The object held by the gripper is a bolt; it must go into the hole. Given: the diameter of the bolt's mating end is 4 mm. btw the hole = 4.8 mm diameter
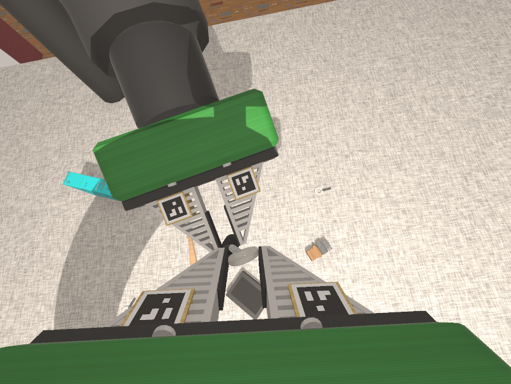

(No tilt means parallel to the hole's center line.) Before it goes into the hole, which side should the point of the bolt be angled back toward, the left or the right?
It should be angled back toward the right.
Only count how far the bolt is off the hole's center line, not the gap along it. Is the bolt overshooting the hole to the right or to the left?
right
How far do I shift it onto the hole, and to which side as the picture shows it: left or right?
2.8 mm to the left
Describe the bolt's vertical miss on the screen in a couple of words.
Too far up
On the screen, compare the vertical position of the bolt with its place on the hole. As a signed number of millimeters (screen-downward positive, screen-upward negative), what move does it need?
+3.6 mm
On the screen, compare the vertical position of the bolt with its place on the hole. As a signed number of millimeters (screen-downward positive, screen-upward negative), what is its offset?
-3.6 mm
